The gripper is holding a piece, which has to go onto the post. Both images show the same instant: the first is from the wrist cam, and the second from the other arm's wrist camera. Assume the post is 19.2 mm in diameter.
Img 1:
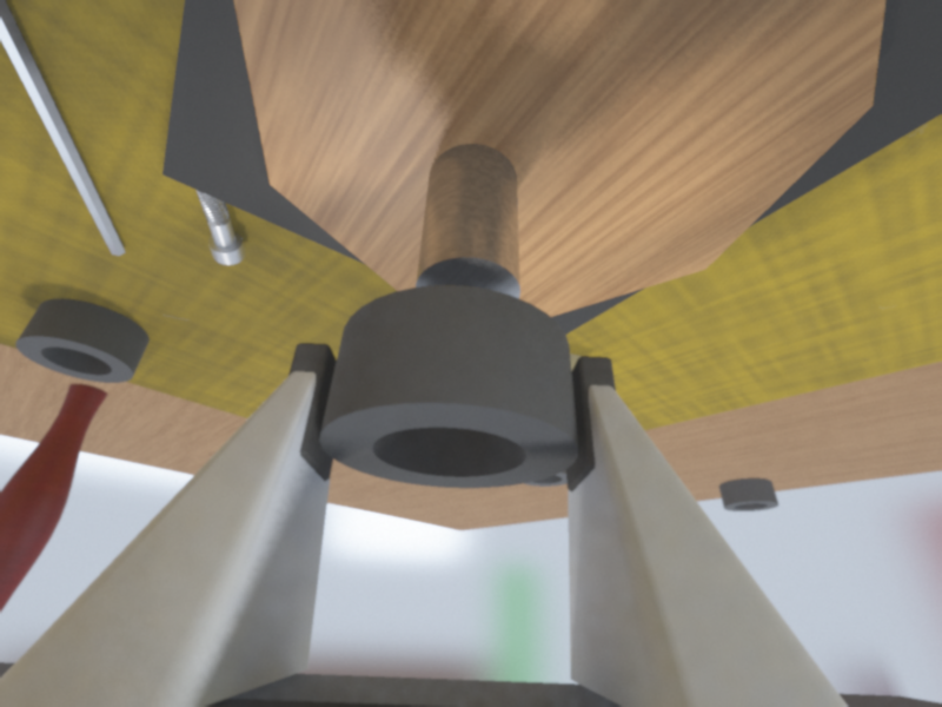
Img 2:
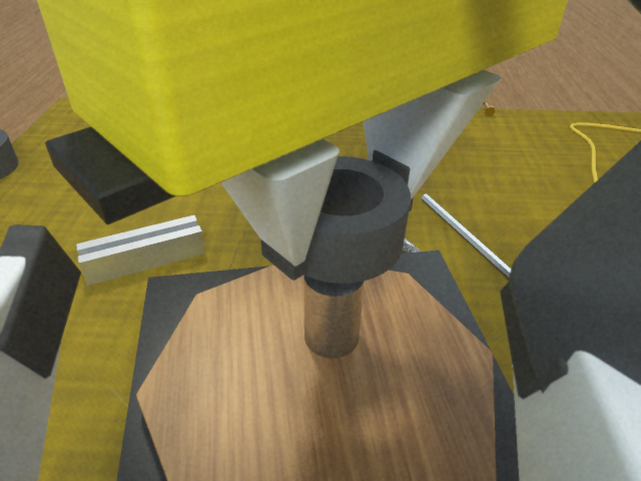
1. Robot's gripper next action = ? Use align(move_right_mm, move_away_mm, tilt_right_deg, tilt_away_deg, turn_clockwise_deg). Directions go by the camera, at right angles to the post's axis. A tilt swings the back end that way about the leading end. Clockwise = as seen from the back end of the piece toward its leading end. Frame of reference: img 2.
align(-1.1, -1.1, 0, 0, 0)
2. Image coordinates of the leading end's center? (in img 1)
(455, 355)
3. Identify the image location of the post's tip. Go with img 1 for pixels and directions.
(467, 293)
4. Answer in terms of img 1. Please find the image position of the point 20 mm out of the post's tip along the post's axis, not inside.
(463, 392)
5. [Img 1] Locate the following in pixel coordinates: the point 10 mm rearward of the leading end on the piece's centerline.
(452, 410)
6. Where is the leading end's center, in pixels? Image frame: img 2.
(339, 239)
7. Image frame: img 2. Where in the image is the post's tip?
(334, 274)
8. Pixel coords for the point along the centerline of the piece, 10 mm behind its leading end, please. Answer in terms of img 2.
(340, 212)
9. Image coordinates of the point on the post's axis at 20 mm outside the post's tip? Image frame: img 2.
(336, 223)
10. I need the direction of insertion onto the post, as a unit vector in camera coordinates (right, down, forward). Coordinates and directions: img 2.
[0.00, 0.77, 0.64]
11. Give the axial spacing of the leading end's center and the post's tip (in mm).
13
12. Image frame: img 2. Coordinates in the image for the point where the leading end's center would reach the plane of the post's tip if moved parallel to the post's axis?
(337, 272)
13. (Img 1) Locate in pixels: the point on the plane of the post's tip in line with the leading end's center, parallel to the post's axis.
(459, 292)
